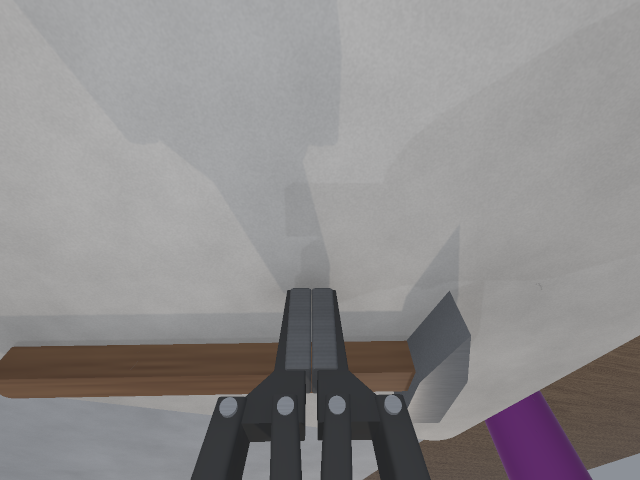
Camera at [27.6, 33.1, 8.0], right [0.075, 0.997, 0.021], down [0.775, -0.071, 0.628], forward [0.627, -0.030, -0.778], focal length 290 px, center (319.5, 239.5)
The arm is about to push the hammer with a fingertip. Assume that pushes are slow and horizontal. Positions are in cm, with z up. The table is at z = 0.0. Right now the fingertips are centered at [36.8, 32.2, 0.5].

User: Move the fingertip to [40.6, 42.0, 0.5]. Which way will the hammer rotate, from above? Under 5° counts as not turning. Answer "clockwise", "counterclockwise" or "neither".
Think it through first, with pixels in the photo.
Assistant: The push goes from [311, 302] to [526, 341].
In the photo, it goes mostly right.
The center of mass is at [399, 373]. Projected to the push's height, it's at [397, 363].
The push's line passes above the center of mass.
Pushing right, above the center of mass, turns it clockwise.
Answer: clockwise
